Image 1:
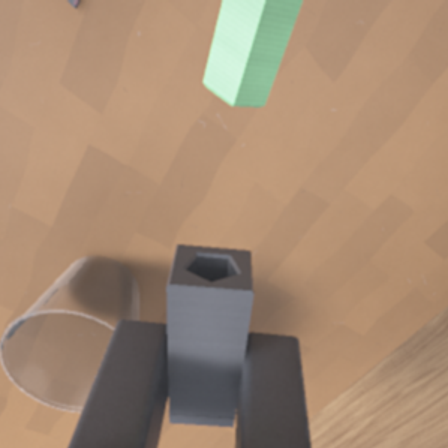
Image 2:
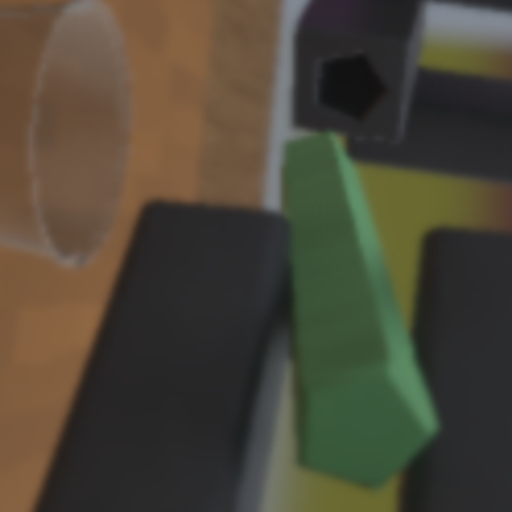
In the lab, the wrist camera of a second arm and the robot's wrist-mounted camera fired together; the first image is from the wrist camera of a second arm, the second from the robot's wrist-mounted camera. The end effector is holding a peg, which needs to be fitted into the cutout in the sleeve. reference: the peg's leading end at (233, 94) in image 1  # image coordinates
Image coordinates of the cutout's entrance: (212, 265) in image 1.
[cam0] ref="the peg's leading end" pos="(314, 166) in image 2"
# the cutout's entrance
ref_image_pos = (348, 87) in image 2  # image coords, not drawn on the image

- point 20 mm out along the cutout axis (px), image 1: (219, 158)
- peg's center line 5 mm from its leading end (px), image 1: (245, 56)
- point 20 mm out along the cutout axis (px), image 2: (327, 145)
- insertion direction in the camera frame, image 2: [0.11, -0.53, 0.84]
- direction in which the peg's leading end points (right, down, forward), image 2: [-0.10, -0.34, 0.93]
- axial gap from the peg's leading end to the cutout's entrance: 29.1 mm
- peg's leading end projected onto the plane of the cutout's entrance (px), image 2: (347, 77)
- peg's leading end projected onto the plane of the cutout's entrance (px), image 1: (219, 266)
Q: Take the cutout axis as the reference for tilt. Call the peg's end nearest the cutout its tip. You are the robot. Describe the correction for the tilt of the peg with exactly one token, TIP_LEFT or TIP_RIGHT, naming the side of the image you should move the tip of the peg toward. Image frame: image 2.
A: TIP_RIGHT
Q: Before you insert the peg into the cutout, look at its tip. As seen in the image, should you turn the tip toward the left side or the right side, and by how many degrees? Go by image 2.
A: The right side, 7 degrees
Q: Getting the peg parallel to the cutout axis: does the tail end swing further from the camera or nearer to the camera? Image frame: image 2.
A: further
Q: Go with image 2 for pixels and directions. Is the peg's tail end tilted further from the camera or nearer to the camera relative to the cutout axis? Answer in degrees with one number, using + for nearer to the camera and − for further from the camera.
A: 16
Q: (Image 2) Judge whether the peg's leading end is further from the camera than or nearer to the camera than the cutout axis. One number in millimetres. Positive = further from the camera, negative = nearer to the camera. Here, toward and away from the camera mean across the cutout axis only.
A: -1.4
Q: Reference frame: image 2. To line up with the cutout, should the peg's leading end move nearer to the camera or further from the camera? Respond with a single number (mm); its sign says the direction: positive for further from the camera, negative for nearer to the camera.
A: 1.4
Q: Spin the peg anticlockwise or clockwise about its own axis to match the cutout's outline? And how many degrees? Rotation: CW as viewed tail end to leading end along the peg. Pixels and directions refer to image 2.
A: 0 deg
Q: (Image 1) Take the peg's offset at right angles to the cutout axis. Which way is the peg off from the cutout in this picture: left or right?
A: right
